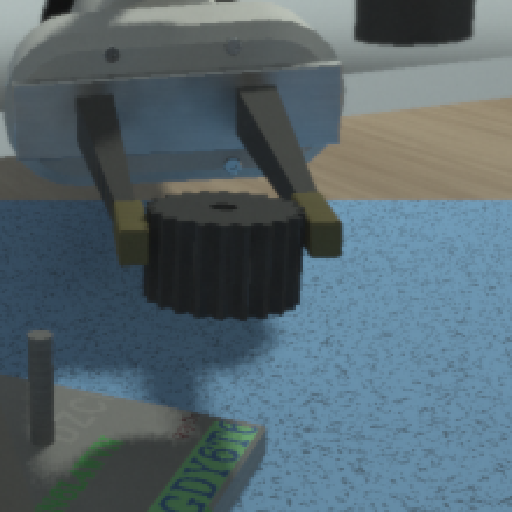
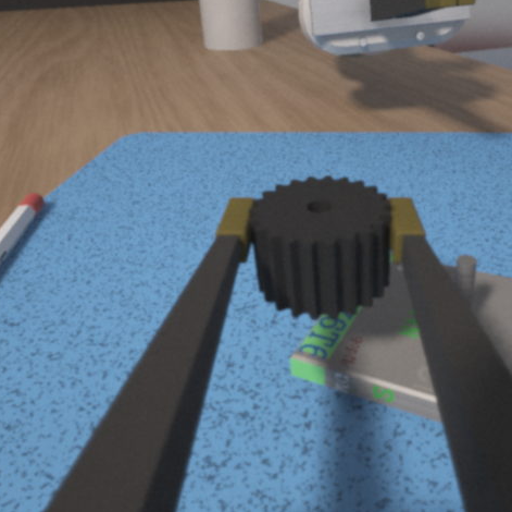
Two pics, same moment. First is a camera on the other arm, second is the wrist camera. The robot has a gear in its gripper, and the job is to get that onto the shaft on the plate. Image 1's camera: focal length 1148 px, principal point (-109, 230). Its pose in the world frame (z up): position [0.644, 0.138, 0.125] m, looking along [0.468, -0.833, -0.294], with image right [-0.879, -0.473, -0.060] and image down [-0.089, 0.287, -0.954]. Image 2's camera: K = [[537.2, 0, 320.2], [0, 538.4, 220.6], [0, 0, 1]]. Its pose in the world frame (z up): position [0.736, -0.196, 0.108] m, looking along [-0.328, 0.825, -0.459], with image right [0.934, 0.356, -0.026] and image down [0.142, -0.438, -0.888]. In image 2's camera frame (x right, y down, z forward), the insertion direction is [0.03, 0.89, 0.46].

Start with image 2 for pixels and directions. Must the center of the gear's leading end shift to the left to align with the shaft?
no
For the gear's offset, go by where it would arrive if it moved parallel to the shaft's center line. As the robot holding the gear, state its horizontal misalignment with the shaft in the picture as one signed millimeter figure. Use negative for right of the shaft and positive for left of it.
+36 mm
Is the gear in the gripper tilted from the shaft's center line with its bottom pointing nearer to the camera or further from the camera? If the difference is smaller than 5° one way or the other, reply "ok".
ok
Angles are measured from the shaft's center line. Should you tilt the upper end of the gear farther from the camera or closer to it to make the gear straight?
farther
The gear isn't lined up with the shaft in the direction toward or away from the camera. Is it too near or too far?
Too near
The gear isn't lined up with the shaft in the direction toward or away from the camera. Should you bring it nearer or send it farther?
Farther
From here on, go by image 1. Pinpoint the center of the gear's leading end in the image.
(219, 296)
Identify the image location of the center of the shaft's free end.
(39, 334)
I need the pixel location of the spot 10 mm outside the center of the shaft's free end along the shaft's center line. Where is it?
(38, 289)
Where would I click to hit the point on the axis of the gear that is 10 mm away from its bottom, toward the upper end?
(222, 251)
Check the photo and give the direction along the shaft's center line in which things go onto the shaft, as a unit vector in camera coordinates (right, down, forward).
[0.06, 0.95, 0.29]
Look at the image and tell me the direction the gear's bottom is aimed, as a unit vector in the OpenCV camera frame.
[0.03, 0.97, 0.25]
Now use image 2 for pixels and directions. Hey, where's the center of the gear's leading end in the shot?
(323, 276)
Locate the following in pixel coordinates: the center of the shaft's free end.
(466, 259)
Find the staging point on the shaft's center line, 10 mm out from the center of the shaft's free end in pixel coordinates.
(470, 226)
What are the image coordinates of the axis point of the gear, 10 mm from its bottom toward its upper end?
(321, 241)
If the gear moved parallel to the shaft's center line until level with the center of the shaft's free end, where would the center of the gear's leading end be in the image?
(324, 288)
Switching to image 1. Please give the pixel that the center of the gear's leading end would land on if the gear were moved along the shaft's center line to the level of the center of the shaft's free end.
(219, 311)
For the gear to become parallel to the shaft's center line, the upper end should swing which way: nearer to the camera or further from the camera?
nearer
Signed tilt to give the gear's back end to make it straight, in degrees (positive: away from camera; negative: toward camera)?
-3°
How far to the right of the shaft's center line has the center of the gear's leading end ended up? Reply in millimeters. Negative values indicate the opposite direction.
37
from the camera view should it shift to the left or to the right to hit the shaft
to the left
